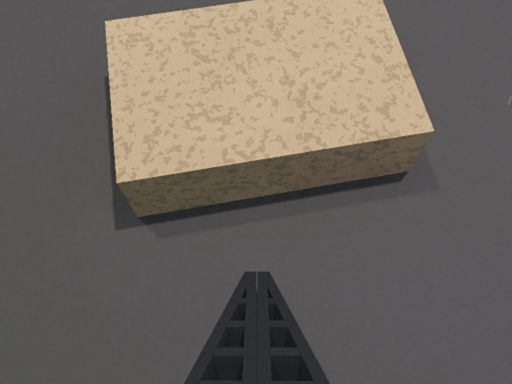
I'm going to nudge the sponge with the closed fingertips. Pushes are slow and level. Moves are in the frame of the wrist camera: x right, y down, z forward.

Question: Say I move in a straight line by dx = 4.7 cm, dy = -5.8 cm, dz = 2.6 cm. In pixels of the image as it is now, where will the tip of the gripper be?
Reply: [390, 103]

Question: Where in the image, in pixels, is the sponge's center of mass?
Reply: [259, 97]

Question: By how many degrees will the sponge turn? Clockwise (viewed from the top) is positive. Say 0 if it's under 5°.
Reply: -23
